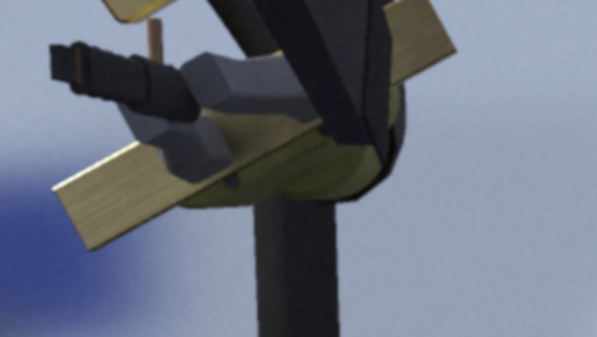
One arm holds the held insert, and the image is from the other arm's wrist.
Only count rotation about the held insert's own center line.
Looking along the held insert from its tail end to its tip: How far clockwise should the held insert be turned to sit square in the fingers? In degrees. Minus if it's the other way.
26.8
